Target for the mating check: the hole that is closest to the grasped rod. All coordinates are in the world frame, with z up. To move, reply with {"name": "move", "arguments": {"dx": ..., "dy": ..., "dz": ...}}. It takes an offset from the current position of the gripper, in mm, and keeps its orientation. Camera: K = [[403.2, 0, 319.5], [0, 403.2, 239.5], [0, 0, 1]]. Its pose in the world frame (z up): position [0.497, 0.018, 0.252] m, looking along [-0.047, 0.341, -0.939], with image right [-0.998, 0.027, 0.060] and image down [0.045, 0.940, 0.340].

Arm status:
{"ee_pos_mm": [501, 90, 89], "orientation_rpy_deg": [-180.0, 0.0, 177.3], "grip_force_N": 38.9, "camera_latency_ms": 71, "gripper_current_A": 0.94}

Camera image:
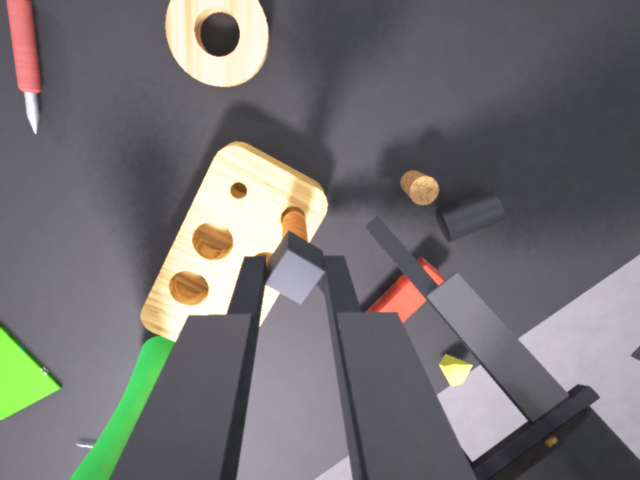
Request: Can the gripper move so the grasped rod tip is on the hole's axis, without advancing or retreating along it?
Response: {"name": "move", "arguments": {"dx": 1, "dy": -1, "dz": 0}}
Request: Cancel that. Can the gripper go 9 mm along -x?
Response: {"name": "move", "arguments": {"dx": -9, "dy": 0, "dz": 0}}
